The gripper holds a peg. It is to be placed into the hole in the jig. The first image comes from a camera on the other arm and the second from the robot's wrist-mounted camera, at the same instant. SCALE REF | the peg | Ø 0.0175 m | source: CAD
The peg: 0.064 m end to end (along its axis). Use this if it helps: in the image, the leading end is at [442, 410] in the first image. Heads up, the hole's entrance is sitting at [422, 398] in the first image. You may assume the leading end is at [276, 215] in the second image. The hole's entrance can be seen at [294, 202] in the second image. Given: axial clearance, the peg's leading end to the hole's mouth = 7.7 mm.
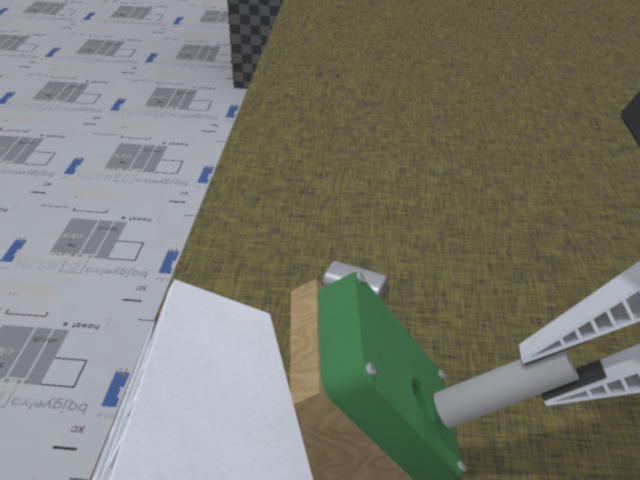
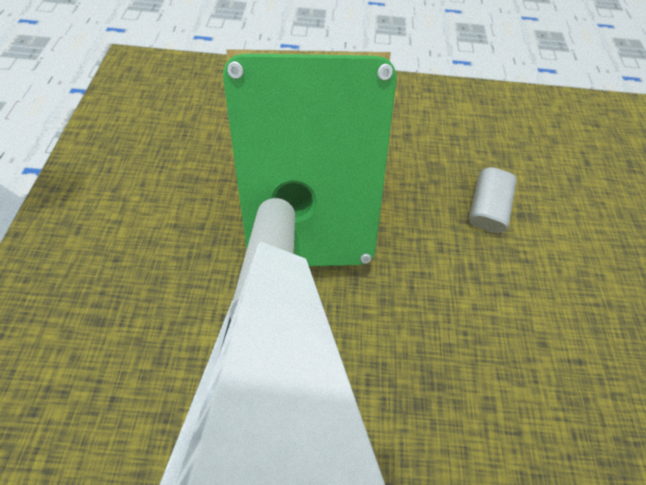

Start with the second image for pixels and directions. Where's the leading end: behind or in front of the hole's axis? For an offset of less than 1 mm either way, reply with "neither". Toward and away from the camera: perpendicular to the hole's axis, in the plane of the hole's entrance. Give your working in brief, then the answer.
The second image: leading end at [276, 215], hole at [294, 202]
The first image: leading end at [442, 410], hole at [422, 398]
Let g be the gap along the axis, d the offset away from the second image's camera, and s the offset to the right in the second image
s ≈ -7.7 mm
In the second image it looks 6.6 mm out along the axis: 0.41 g + 0.91 d + 0.06 s = 6.6
In the first image it looks 6.6 mm out along the axis: 0.96 g + 0.2 d + 0.21 s = 6.6
Solving: g = 7.7 mm, d = 4.3 mm
Answer: behind
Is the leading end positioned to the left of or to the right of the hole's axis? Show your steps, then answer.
Leading end at [276, 215], hole at [294, 202]
Gap along the axis ≈ 7.7 mm
Pushed straight in, it lands at [277, 208]
Its miss has a component of 15.9 px to the left
Scale that way ≈ 2.08 px/mm
Offset = 15.9 / 2.08 = 7.6 mm
Answer: left
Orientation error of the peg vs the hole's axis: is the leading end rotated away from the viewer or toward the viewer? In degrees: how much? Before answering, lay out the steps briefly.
If it were straight, the peg would be seen about 27° from end-on
It's seen about 28° from end-on
Its rear end leans 28 - 27 = 1° away from the viewer, so its leading end points toward the viewer
Answer: toward, 1 degree
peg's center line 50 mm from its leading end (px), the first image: [540, 372]
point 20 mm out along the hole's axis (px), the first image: [459, 383]
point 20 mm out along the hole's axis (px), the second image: [293, 221]
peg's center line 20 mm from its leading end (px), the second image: [272, 237]
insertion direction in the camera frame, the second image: [-0.06, -0.52, 0.85]
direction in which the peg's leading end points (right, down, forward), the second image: [-0.06, -0.53, 0.85]
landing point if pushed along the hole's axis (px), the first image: [428, 415]
